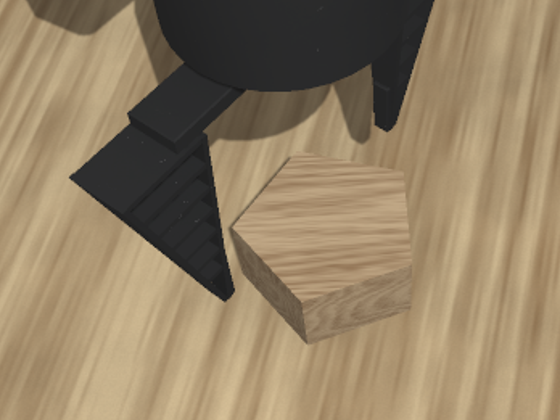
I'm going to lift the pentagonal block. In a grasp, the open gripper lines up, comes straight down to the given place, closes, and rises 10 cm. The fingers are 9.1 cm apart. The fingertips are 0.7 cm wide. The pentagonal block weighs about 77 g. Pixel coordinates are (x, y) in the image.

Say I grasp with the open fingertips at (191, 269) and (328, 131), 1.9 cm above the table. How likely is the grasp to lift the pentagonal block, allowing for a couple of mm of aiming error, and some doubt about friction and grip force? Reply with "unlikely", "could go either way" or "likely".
unlikely
